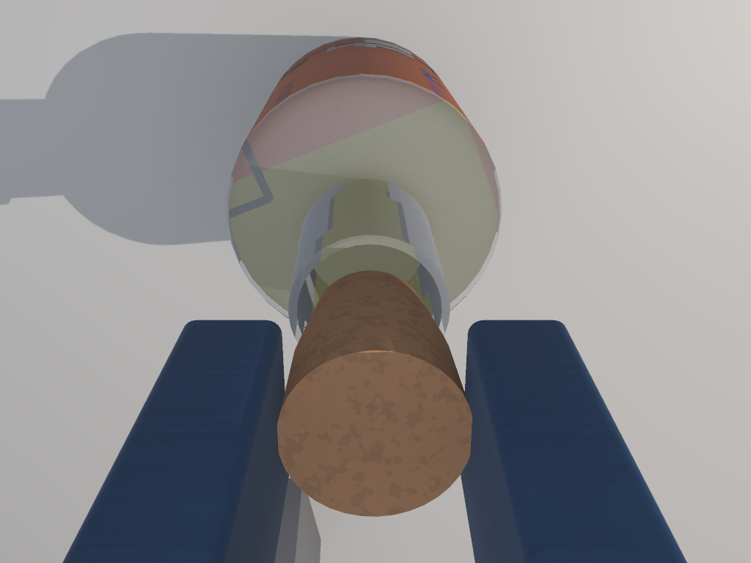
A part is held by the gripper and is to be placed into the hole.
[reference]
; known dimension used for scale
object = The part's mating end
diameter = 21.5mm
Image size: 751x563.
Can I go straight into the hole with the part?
Yes. It's lined up and straight, so slide it straight in.
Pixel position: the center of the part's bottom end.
x=369, y=322
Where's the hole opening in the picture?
x=369, y=312
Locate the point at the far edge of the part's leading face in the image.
x=372, y=371
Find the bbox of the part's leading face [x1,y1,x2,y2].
[313, 270, 425, 371]
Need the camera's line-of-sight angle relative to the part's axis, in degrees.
26
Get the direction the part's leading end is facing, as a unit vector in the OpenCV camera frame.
[-0.03, -0.39, 0.92]
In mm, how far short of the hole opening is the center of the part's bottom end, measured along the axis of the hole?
3 mm
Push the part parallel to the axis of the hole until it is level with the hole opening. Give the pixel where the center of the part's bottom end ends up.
x=369, y=313
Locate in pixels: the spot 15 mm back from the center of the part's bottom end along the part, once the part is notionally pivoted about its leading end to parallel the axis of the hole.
x=372, y=372
